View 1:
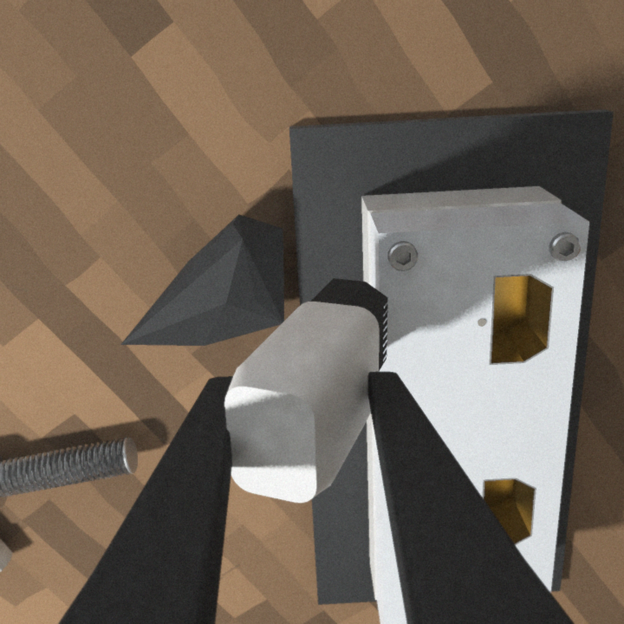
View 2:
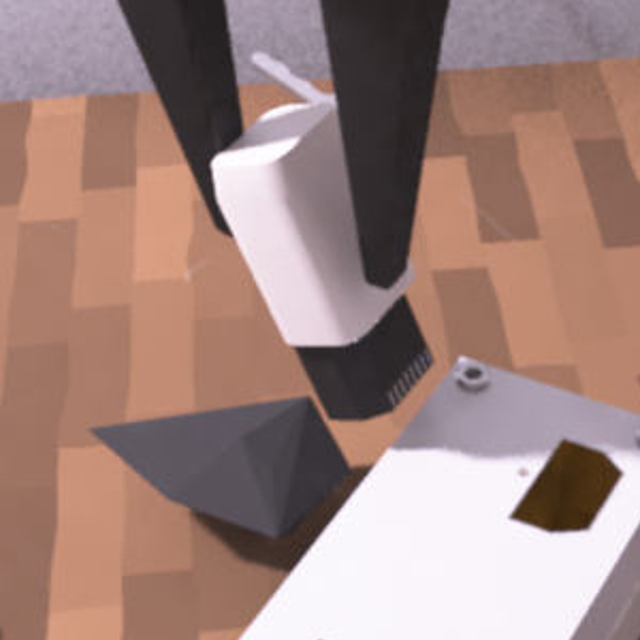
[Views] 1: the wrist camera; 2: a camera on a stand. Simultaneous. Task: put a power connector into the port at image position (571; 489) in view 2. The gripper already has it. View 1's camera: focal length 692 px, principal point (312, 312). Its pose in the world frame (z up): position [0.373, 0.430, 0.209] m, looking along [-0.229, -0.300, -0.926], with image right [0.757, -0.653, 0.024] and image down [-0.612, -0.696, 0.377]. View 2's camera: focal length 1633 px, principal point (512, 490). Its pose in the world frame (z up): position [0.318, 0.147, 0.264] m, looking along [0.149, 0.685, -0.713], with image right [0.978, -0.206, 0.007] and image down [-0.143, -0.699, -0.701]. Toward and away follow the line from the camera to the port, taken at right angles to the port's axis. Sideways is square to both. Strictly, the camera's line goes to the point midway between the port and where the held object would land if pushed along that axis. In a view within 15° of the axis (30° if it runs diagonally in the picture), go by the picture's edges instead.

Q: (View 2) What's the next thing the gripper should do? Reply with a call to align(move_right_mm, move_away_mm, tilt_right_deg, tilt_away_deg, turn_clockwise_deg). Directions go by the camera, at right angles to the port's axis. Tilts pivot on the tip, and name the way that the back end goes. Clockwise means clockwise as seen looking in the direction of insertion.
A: align(33.4, -21.4, 19, -11, -2)
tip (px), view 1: (360, 324)
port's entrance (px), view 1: (521, 319)
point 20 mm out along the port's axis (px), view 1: (549, 355)
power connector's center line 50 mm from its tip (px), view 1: (276, 437)
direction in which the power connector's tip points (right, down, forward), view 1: [0.34, -0.37, 0.86]
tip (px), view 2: (387, 386)
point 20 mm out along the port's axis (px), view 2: (574, 407)
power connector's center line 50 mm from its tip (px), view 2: (279, 148)
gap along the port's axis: 6.1 mm
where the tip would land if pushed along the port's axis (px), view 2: (388, 410)
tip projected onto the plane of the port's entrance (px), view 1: (358, 314)
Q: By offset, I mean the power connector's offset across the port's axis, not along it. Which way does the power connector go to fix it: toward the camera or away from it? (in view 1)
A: Away from the camera, 20.3 mm.
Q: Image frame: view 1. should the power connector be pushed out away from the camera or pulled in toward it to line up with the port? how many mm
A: pushed out away from the camera, 20.3 mm
